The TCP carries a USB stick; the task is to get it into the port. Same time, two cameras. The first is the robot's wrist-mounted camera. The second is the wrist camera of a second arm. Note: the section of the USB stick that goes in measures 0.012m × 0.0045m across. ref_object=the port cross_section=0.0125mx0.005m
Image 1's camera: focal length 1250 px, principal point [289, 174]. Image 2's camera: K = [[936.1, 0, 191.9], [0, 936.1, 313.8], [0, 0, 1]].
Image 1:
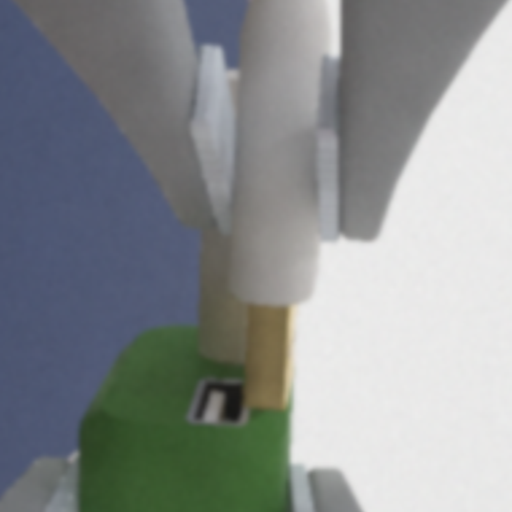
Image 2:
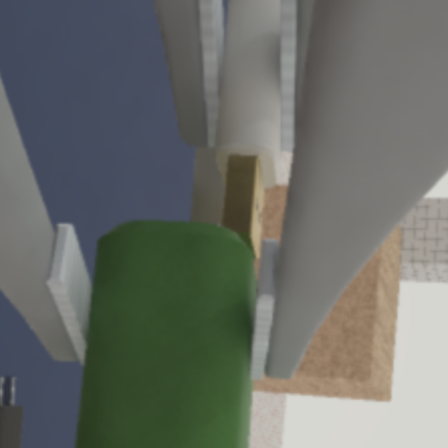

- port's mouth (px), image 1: [222, 401]
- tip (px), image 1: [269, 391]
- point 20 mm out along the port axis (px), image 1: [227, 219]
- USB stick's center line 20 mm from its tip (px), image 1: [278, 213]
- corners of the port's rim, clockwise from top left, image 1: [205, 381], [249, 383], [240, 423], [192, 420]
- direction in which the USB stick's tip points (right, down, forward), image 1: [-0.05, 0.98, 0.17]
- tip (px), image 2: [240, 247]
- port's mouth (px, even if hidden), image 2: [205, 239]
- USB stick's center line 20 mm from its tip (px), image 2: [251, 120]
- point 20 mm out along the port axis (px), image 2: [215, 111]
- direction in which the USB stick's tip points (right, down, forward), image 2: [-0.09, 0.97, -0.23]
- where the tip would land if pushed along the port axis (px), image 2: [240, 248]
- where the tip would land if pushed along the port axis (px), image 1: [269, 392]
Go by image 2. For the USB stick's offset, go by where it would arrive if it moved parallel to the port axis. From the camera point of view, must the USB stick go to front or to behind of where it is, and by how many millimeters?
To front, 3.0 mm
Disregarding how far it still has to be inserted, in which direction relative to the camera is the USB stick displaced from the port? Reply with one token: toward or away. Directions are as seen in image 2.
away
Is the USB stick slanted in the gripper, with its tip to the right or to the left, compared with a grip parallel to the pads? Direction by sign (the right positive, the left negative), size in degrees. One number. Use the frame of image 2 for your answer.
1
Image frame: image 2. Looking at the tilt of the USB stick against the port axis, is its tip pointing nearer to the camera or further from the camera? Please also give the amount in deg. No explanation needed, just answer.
0°
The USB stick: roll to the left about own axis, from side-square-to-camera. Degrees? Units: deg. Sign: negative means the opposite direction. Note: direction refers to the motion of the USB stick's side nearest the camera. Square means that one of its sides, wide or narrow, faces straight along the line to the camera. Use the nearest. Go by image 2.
7
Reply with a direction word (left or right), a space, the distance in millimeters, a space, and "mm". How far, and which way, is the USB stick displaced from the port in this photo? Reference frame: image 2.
right 5.2 mm
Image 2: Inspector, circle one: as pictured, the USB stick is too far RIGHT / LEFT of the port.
Right
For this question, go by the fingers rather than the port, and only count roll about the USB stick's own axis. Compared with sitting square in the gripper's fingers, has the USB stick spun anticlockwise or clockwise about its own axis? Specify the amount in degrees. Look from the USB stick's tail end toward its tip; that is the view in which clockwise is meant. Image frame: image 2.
0°
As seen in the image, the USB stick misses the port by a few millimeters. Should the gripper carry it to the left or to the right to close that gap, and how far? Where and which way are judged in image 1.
To the left, 5.1 mm
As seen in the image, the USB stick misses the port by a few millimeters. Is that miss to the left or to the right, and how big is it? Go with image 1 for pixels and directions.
To the right, 5.1 mm
